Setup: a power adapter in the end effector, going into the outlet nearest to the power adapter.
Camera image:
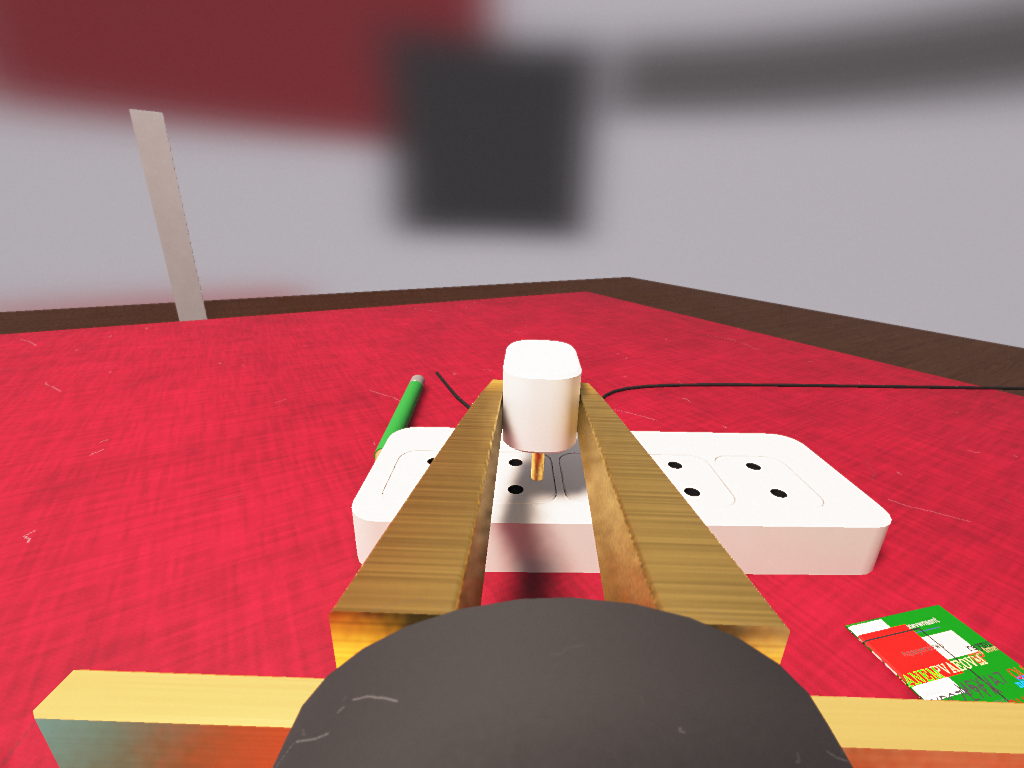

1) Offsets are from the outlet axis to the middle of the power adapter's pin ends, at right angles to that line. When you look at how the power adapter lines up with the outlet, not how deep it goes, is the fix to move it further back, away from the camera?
Yes
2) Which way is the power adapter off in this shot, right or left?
It's off to the right.
